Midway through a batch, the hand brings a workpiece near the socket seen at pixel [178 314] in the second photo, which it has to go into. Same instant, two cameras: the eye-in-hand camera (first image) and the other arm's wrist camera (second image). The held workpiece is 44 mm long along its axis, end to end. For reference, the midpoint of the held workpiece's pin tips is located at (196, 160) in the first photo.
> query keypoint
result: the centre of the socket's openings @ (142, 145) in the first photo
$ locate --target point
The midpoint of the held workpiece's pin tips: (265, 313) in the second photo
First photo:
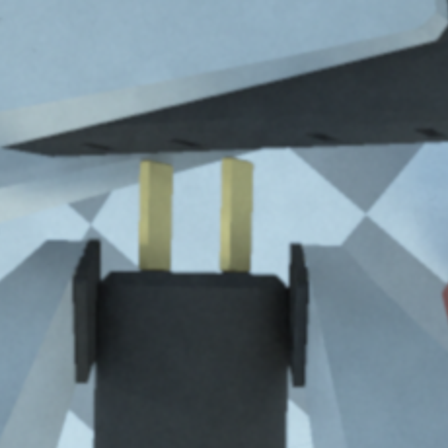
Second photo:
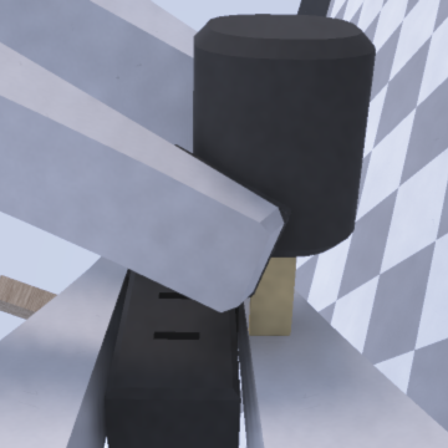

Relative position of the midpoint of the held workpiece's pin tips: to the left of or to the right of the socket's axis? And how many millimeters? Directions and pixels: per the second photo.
14 mm right

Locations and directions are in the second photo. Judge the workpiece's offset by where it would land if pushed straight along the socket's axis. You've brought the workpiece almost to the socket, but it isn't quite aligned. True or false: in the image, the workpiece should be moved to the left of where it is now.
True

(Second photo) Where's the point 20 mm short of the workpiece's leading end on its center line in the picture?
(272, 196)

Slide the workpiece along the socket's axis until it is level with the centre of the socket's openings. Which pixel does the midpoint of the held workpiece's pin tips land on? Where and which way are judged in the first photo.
(196, 157)

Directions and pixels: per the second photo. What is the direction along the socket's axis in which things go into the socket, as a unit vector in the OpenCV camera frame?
[-0.02, 0.88, 0.48]

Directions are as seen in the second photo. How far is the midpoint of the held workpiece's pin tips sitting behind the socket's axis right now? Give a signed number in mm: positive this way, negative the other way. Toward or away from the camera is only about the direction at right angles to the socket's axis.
0

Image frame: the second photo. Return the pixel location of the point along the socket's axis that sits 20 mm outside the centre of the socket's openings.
(177, 197)

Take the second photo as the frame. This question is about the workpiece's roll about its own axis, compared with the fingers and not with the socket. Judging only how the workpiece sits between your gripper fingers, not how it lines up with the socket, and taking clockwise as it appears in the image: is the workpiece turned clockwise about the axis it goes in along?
No

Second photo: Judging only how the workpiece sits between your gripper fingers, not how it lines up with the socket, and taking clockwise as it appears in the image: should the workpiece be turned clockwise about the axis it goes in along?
Yes

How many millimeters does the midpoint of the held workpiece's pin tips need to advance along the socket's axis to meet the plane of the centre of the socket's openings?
0 mm

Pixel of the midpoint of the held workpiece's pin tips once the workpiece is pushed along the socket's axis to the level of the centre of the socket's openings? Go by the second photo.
(265, 315)

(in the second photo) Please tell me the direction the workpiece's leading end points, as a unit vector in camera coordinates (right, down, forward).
[-0.02, 0.88, 0.48]

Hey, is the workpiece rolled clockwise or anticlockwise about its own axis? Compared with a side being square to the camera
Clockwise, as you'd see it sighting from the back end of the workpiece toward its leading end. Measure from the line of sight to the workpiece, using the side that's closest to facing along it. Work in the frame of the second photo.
anticlockwise

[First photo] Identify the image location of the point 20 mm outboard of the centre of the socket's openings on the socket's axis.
(139, 305)

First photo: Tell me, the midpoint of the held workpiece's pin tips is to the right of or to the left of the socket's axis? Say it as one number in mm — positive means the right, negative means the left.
7

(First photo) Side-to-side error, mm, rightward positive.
7 mm
